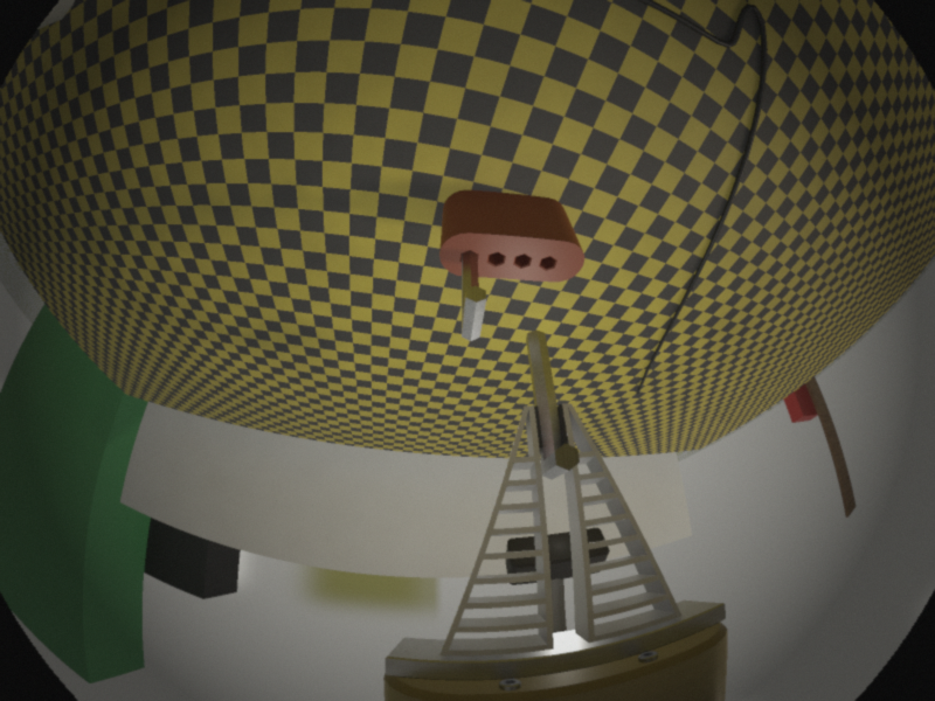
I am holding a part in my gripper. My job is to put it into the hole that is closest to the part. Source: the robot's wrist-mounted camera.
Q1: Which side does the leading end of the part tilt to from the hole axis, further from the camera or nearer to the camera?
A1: Nearer

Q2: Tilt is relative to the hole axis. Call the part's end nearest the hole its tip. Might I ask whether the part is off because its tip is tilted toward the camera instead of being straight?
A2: Yes

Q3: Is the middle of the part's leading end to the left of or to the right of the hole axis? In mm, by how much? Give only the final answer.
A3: Left, 0.6 mm

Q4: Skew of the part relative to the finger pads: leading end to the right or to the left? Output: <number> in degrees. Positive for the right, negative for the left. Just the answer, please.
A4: -1
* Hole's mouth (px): [522, 261]
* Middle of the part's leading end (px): [535, 334]
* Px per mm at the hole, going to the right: 2.2
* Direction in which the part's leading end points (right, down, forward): [-0.04, -0.86, 0.51]
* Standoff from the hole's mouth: 40.9 mm
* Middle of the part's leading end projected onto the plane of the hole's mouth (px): [521, 261]
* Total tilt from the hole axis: 6°
